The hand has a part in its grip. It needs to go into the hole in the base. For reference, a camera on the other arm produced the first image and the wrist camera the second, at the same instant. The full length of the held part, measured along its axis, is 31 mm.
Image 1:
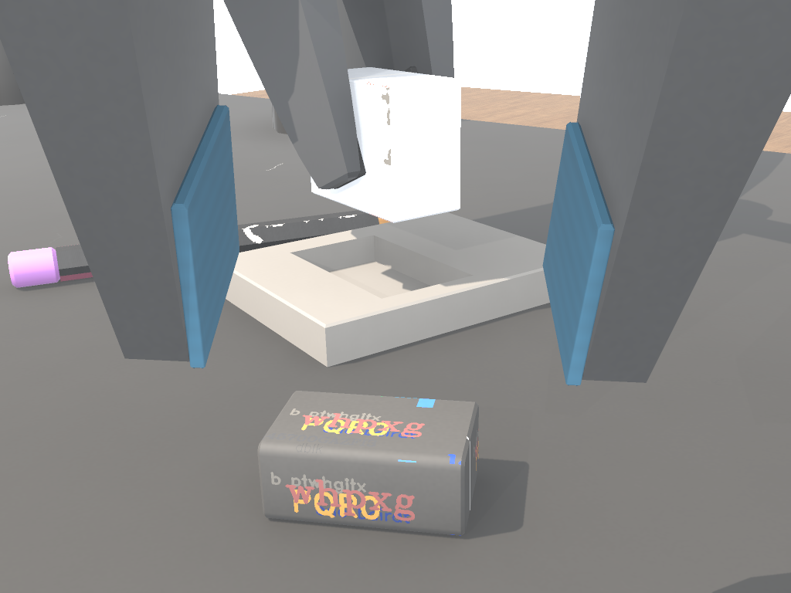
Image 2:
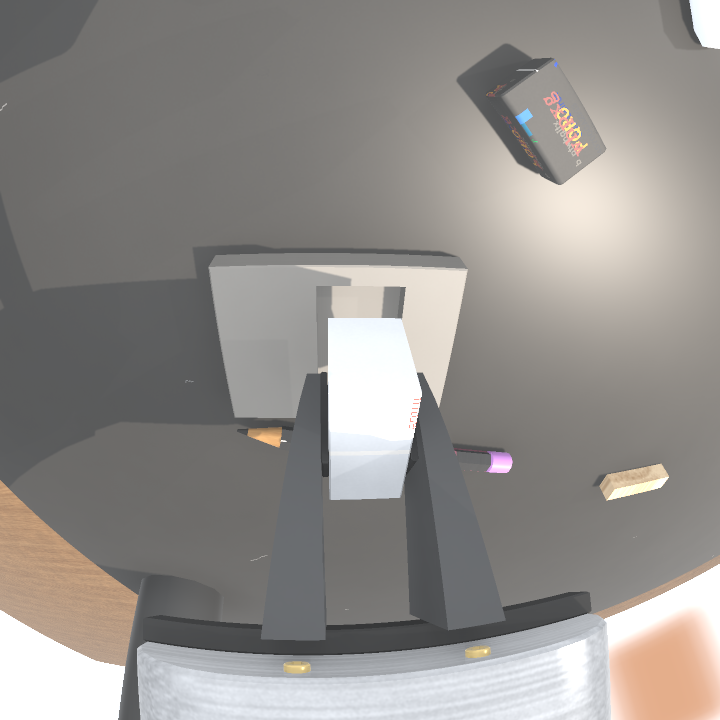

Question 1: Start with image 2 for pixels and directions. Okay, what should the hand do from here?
Shift the part 3.1 mm further from the camera. Then push it straight in.
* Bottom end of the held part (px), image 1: (382, 201)
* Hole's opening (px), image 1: (377, 263)
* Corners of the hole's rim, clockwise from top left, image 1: (290, 252), (373, 235), (473, 275), (381, 298)
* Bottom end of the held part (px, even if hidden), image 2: (361, 373)
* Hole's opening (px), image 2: (358, 348)
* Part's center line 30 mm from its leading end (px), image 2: (369, 452)
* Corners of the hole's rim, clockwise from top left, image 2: (316, 285), (405, 286), (392, 399), (318, 400)
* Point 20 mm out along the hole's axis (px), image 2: (362, 388)
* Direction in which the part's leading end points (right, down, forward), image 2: [-0.07, -0.60, 0.80]
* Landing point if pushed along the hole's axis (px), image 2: (357, 340)
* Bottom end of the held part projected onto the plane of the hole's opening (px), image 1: (384, 266)

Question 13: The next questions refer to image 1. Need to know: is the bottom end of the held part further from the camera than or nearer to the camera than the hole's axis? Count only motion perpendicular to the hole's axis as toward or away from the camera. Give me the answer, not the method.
Nearer

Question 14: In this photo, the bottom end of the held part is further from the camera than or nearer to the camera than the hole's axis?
Nearer
